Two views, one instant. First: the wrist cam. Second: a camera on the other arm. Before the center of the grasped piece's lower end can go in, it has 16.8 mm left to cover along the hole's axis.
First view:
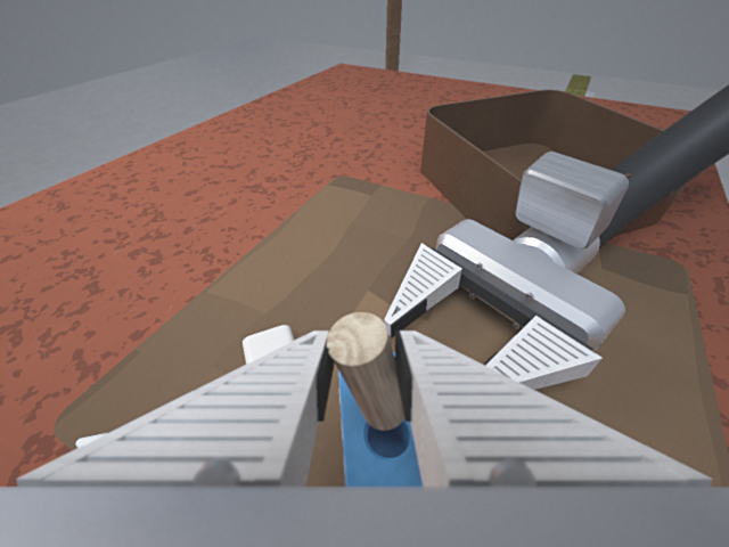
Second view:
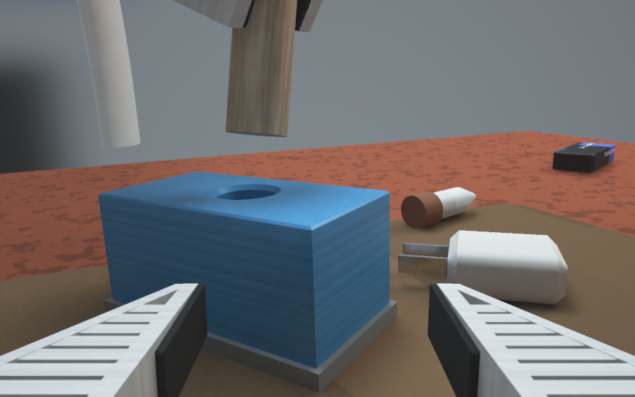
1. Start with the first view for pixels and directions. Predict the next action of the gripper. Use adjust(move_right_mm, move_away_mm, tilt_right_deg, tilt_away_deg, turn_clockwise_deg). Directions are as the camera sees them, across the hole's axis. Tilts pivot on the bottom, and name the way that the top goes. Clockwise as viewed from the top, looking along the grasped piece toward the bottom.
adjust(2.4, -3.6, 11, 3, 0)

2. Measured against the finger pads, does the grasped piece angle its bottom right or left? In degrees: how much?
right, 12 deg
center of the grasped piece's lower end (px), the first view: [384, 406]
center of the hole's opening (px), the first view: [388, 433]
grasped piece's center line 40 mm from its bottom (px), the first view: [362, 352]
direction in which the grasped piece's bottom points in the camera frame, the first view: [0.21, 0.68, 0.70]
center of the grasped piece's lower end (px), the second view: [256, 134]
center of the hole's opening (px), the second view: [245, 191]
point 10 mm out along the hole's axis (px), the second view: [243, 157]
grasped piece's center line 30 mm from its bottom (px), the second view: [263, 27]
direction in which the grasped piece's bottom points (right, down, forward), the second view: [-0.08, 0.99, 0.07]
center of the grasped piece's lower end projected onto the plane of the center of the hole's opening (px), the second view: [259, 191]
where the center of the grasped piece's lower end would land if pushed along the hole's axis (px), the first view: [383, 423]
